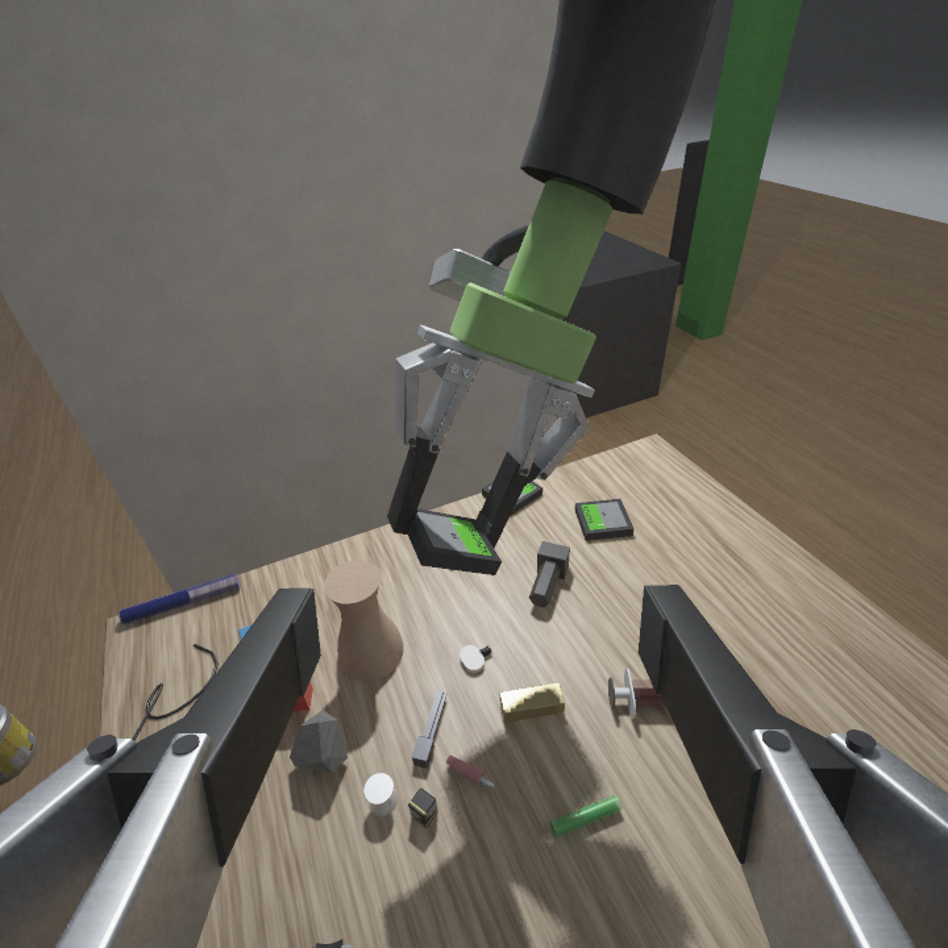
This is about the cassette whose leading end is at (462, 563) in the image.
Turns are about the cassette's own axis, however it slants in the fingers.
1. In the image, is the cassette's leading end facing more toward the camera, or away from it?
Toward
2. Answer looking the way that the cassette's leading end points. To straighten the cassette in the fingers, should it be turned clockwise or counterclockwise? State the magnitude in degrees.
0°
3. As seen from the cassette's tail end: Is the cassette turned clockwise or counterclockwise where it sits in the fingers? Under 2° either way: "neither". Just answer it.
neither
